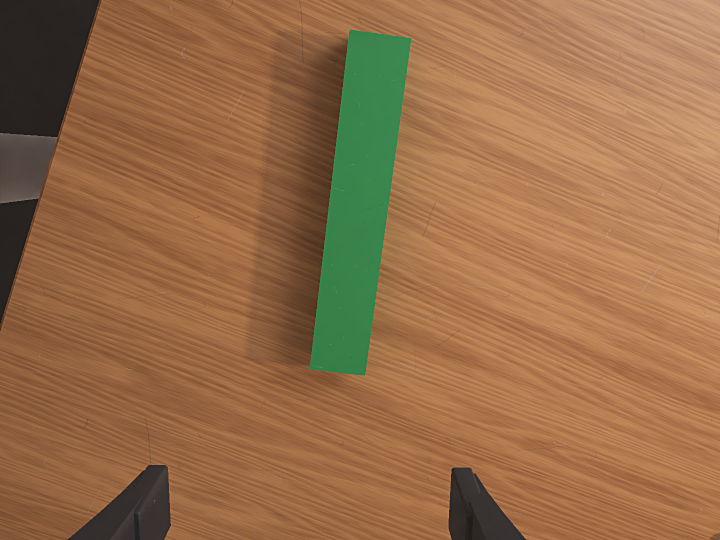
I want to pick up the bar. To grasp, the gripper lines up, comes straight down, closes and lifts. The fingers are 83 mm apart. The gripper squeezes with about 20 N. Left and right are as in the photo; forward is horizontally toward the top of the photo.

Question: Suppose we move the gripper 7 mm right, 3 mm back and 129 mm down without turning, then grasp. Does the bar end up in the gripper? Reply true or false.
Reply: true

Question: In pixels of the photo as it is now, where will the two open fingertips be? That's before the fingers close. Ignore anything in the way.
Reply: (259, 356) and (419, 358)

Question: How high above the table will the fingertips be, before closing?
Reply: 11 mm

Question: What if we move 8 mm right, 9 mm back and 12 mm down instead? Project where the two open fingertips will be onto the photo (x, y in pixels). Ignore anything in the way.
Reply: (208, 501) and (467, 503)

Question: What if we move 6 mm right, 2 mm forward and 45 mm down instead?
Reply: (222, 421) and (443, 423)

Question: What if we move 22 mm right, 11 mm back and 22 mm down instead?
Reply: (257, 486) and (500, 488)
